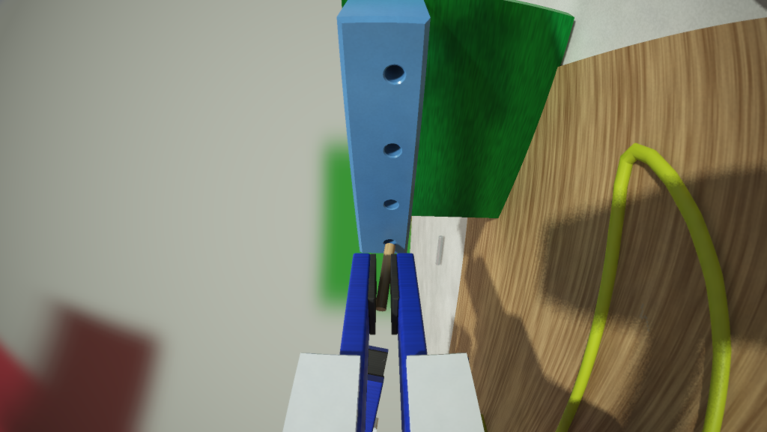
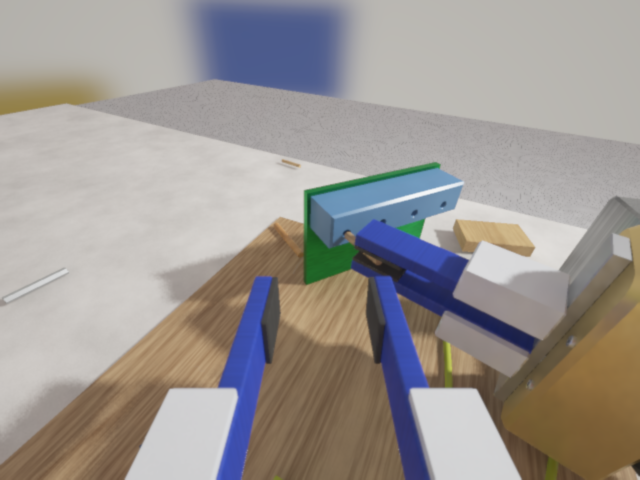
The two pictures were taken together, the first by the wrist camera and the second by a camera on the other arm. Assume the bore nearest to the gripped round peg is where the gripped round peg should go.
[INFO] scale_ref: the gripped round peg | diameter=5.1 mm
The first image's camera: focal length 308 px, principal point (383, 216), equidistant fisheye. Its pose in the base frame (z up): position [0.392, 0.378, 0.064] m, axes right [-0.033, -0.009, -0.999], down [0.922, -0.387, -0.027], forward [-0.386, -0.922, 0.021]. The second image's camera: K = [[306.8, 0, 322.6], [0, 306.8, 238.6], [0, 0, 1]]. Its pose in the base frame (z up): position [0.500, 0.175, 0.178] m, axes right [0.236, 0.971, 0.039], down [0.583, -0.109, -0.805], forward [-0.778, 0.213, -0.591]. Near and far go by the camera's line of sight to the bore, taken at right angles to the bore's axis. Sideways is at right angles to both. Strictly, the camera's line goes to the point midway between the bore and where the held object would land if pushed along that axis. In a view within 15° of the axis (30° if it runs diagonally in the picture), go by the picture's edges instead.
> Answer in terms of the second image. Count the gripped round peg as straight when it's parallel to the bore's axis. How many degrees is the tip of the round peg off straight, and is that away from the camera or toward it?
4.7°, away from the camera

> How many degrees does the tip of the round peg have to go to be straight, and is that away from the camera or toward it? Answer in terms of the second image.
4.7°, toward the camera

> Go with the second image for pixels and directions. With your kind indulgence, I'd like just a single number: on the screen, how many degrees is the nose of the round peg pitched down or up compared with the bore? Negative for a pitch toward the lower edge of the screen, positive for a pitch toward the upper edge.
-3.7°
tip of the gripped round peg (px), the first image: (390, 246)
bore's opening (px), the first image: (389, 243)
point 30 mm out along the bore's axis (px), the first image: (388, 299)
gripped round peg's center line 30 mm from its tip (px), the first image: (381, 302)
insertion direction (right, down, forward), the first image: [0.03, -0.79, 0.61]
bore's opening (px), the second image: (346, 233)
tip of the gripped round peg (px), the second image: (347, 235)
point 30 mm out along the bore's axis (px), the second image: (373, 260)
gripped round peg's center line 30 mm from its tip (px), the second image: (375, 258)
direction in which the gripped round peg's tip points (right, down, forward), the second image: [-0.48, -0.45, 0.75]
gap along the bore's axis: 1.7 mm
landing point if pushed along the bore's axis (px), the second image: (346, 234)
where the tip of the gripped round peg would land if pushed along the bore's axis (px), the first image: (390, 243)
